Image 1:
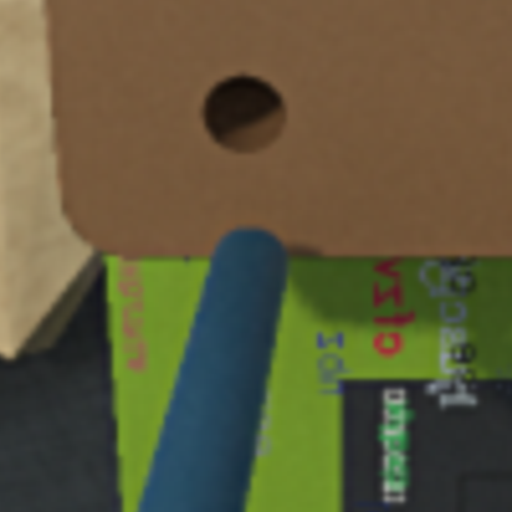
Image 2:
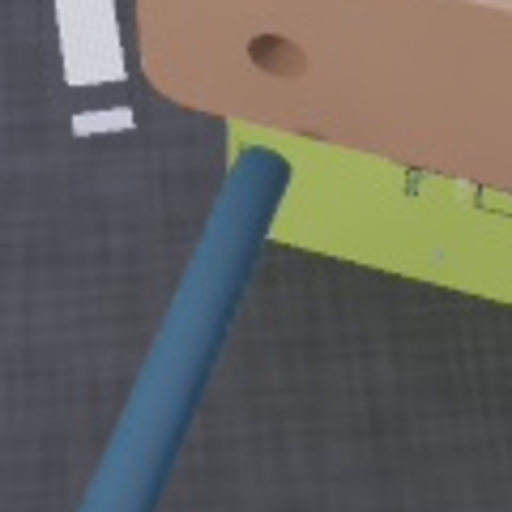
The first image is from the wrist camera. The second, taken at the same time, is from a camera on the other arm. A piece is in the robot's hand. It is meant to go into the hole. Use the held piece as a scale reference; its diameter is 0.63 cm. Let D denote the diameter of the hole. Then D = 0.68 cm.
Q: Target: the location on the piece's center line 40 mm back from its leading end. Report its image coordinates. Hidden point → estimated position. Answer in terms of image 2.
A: (130, 478)
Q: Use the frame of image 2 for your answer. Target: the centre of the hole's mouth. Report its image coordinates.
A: (278, 56)
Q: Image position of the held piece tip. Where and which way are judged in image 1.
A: (250, 263)
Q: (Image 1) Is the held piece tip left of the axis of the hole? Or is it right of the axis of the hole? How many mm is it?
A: right, 2.9 mm
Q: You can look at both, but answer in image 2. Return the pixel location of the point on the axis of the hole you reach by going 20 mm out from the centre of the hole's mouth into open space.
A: (216, 207)
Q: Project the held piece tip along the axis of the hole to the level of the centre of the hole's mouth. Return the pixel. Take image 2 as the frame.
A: (283, 117)
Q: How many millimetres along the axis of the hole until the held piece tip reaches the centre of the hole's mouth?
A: 6.8 mm
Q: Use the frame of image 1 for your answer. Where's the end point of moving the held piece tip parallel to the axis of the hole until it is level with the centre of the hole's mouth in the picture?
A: (256, 229)
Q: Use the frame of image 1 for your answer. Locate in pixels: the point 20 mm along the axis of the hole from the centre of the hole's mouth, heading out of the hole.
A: (222, 212)
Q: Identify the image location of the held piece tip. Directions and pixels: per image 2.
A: (264, 166)
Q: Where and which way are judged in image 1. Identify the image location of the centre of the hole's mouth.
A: (244, 114)
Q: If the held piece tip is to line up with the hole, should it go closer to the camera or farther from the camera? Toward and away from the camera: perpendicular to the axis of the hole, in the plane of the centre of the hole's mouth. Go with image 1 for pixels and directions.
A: closer
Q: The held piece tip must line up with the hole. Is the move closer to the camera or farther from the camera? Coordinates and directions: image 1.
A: closer
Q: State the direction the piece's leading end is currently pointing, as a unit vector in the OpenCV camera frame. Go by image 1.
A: [0.00, -0.30, 0.95]
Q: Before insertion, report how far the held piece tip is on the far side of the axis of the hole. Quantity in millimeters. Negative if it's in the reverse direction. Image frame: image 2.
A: 9.8
